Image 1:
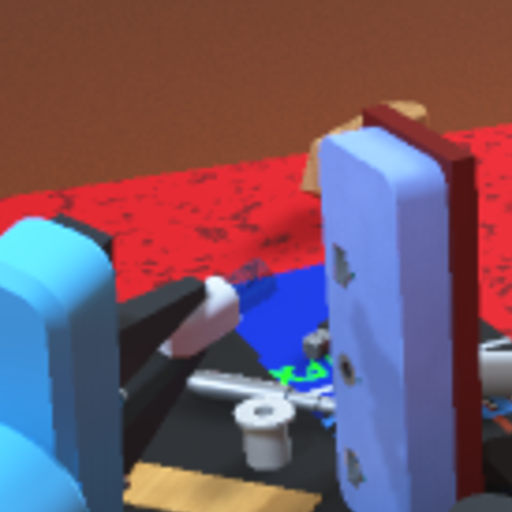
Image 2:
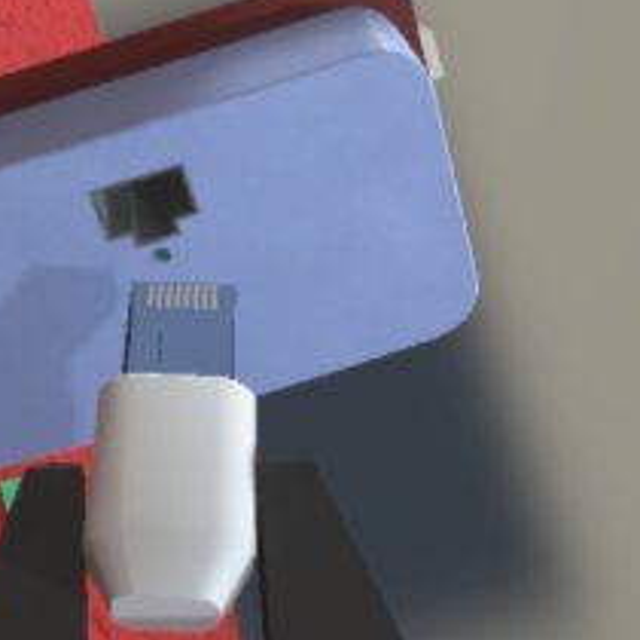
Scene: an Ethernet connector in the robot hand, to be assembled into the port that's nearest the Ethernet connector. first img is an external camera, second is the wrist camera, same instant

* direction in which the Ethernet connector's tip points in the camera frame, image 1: [0.65, -0.51, 0.57]
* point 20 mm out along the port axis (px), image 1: (281, 281)
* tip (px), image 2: (183, 300)
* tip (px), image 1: (265, 276)
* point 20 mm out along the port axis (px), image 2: (153, 284)
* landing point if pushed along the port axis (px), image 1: (340, 257)

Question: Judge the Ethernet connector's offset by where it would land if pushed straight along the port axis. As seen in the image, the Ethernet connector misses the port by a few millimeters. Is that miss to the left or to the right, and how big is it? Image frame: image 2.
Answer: To the right, 3 mm

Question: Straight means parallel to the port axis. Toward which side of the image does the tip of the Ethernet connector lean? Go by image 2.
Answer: Right
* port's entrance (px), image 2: (144, 203)
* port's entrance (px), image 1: (340, 266)
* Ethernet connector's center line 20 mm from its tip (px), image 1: (213, 308)
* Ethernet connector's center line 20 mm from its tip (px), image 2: (174, 446)

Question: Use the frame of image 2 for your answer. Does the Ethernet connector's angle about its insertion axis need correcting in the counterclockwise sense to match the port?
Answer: Yes.

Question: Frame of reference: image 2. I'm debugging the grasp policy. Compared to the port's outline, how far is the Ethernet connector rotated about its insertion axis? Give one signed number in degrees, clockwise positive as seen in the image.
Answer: 17°

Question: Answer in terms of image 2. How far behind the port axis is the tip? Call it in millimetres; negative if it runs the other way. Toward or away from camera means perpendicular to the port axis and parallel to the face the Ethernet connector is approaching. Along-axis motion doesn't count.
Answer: -1

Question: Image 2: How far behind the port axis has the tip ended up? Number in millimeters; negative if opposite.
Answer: -1

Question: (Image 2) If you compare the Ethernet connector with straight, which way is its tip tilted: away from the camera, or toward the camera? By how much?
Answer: Toward the camera, 15 degrees
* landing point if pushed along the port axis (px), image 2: (167, 196)

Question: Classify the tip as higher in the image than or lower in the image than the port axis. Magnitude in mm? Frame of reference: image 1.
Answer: 3 mm higher

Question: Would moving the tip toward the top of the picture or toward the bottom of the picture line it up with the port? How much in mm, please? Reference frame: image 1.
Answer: 3 mm down
